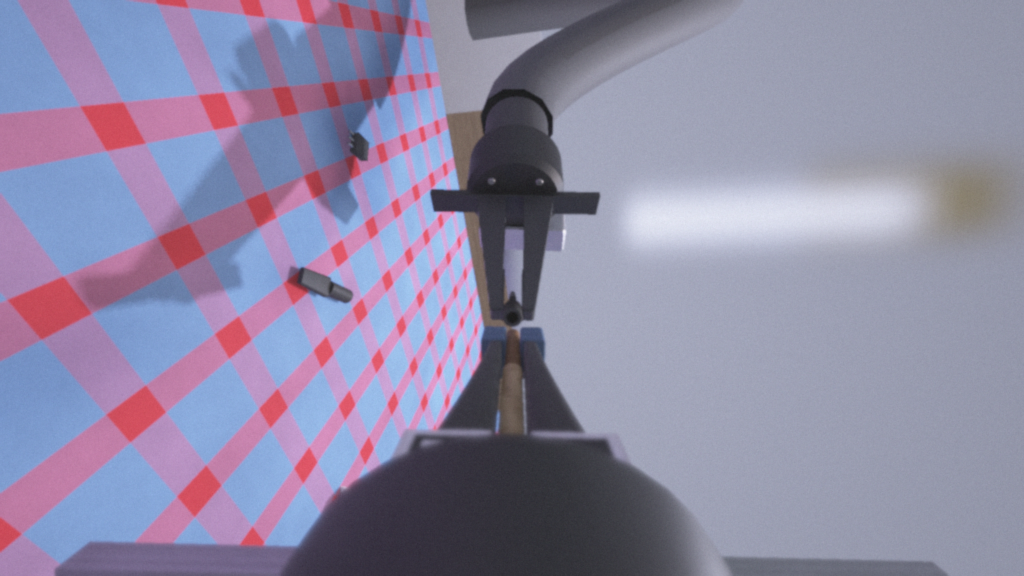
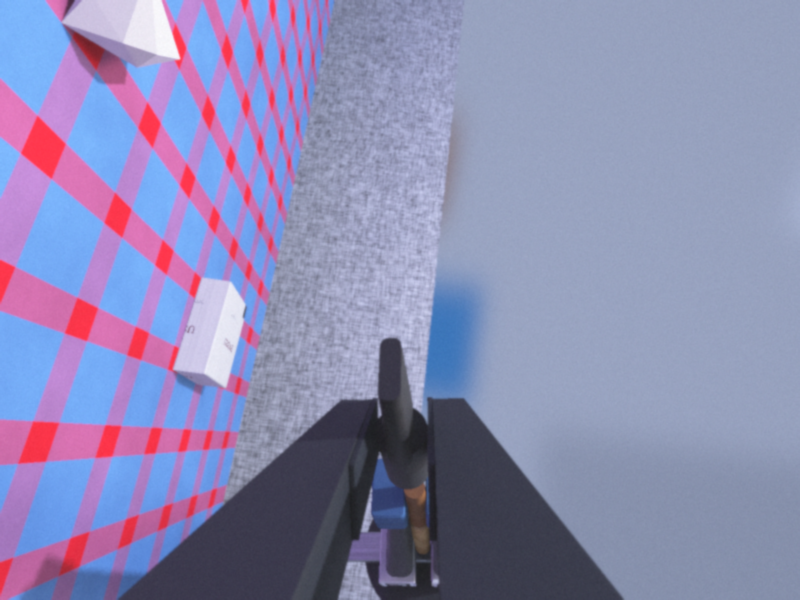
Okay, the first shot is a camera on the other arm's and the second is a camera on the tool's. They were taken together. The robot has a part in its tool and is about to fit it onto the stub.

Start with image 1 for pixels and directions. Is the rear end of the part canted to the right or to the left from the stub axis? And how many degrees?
0°
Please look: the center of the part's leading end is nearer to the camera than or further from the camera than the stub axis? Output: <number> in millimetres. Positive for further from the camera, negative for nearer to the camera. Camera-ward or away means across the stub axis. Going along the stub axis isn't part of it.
-1.6
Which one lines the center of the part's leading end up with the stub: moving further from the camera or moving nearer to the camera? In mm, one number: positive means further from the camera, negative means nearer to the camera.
1.6
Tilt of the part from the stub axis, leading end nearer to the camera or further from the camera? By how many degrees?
Nearer, 1°
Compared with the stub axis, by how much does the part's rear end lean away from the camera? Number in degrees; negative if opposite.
1
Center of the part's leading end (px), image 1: [512, 317]
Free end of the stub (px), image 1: [513, 334]
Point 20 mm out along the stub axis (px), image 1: [513, 323]
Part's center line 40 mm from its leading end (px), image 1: [512, 302]
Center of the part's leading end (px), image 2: [407, 466]
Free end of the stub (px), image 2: [414, 487]
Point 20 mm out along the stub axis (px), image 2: [411, 466]
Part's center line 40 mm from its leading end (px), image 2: [394, 394]
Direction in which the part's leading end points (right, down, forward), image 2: [0.06, 0.61, 0.79]
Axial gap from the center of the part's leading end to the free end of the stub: 25.5 mm
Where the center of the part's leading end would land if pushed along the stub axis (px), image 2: [412, 493]
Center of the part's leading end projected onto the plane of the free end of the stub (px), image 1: [512, 331]
